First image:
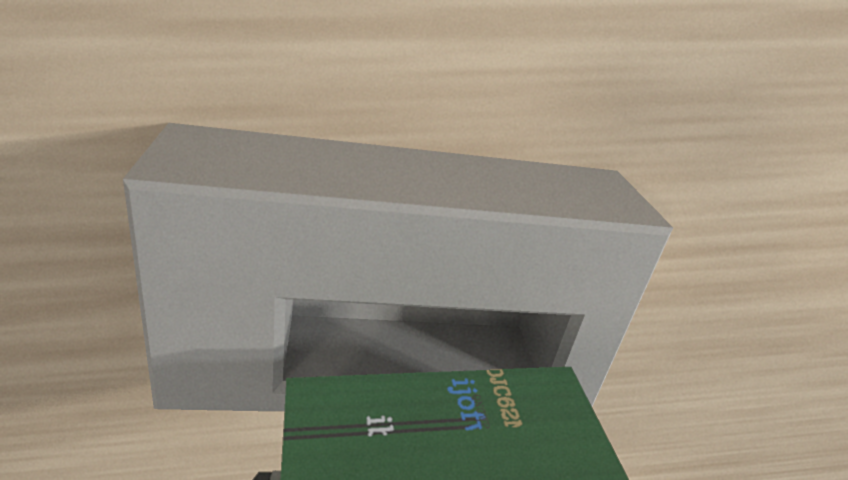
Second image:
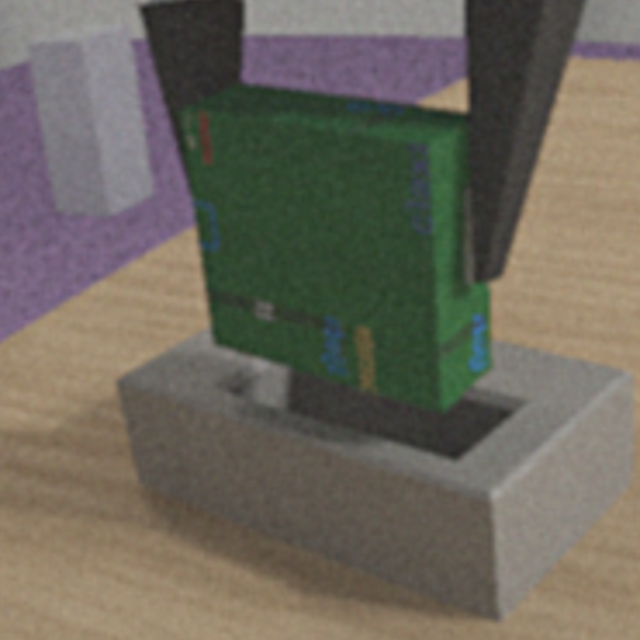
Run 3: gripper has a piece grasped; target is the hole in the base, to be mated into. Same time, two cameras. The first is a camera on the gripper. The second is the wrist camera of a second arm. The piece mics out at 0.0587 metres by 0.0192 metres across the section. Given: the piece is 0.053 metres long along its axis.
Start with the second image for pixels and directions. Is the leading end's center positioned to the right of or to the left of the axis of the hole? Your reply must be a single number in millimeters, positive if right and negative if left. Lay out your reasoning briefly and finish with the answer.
Leading end at (347, 357), hole at (364, 393)
Gap along the axis ≈ 10.5 mm
Pushed straight in, it lands at (352, 401)
Its miss has a component of 12.2 px left
Scale that way ≈ 4.66 px/mm
Offset = 12.2 / 4.66 = 2.6 mm
So: -2.6
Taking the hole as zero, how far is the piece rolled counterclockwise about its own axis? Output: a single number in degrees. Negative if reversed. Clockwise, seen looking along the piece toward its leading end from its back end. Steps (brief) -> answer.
Across its leading end, its midline runs from (241, 327) to (468, 390)
Matched to the hole, that would run from (245, 324) to (464, 394)
So it's rolled about 3° counterclockwise
So: +3
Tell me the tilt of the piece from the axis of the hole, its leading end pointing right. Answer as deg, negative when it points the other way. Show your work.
Leading end at (347, 357)
50 mm back along its center line: (327, 126)
If it were straight, that would be at (321, 122)
The difference has a component of 5.1 px right
At about 5.24 px/mm, that's 5.1 / 5.24 = 1.0 mm
Its back end leans asin(1.0 / 50) = 1° that way, so its leading end points left
So: -1
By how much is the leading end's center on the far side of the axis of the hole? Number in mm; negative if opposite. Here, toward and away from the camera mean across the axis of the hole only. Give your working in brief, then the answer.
The second image: leading end at (347, 357), hole at (364, 393)
The first image: leading end at (430, 402), hole at (427, 354)
Let g be the gap along the axis, d the offset away from the second image's camera, and s the offset to the right in the second image
s ≈ -2.6 mm
In the second image it looks 8.0 mm out along the axis: 0.89 g + 0.46 d = 8.0
In the first image it looks 10.0 mm out along the axis: 0.7 g - 0.65 d - 0.31 s = 10.0
Solving: g = 10.5 mm, d = -2.9 mm
So: -2.9
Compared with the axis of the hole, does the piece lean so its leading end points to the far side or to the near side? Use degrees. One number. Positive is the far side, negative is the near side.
+3
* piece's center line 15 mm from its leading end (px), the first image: (443, 466)
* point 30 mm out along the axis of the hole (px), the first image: (447, 472)
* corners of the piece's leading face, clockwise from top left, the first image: (286, 377), (571, 365), (549, 424), (288, 440)
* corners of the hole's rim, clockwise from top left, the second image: (223, 385), (291, 344), (517, 402), (454, 454)
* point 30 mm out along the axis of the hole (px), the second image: (349, 263)
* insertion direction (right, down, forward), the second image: [0.04, 0.87, 0.49]
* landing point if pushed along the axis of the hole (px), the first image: (424, 367)
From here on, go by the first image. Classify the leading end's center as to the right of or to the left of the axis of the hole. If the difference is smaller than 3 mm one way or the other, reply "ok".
ok
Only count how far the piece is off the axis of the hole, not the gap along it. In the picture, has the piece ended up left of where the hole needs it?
Yes
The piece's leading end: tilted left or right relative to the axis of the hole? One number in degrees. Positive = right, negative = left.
-2
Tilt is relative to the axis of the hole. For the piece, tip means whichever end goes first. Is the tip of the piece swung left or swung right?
It's swung left.
